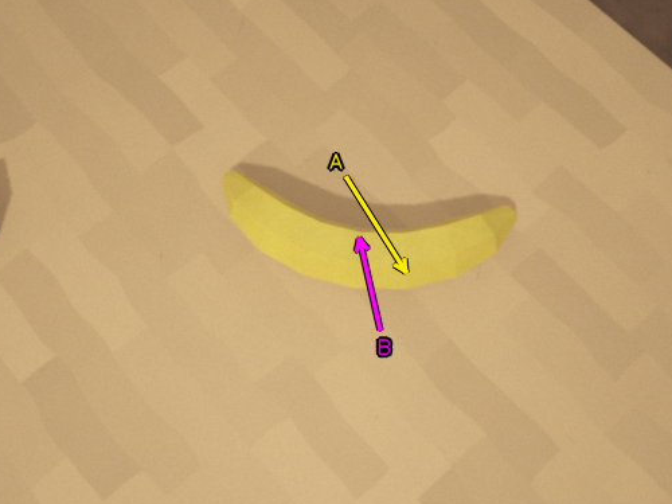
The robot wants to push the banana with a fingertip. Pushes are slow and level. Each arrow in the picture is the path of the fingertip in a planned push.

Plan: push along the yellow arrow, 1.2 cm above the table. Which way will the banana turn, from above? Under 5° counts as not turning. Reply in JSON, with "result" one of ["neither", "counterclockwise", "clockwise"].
{"result": "clockwise"}
